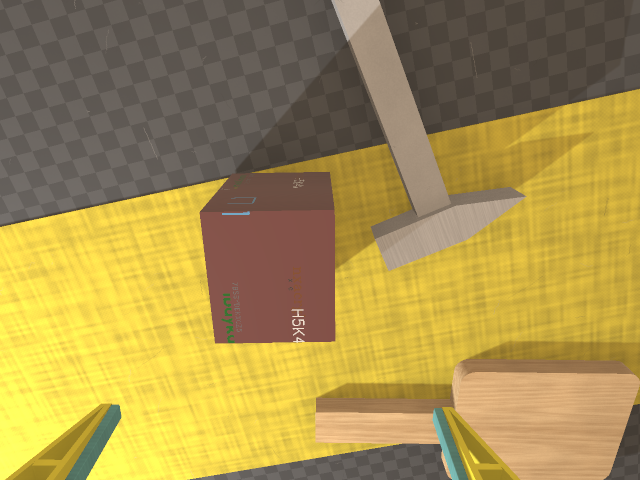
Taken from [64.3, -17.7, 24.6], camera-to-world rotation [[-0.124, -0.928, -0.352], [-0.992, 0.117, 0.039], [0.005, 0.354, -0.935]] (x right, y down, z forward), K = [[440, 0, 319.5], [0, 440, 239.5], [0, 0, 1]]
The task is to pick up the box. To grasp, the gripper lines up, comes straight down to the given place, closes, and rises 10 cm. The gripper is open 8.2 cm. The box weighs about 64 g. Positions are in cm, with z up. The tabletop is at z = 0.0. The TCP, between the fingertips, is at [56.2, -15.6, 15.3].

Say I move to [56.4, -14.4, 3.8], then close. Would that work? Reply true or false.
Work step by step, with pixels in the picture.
Open fingertips: [192, 245] and [353, 247]
Their height above the table: 3.8 cm
Way in: clear.
The fingers overlap it by 3.6 cm from their tips.
Width at the pads: 5.4 cm
Once gripped, the pads press on it head-on.
Weight: about 64 g
Center of mass: [278, 248], 0.2 cm horizontally from the middle of where it's gripped
The pads can hold that.
Answer: true

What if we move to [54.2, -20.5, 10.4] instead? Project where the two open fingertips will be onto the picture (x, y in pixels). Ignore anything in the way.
[317, 346] and [532, 349]

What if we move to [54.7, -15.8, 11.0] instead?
[186, 357] and [410, 360]

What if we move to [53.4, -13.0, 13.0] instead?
[97, 432] and [340, 435]

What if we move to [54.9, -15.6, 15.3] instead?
[135, 448] and [434, 451]
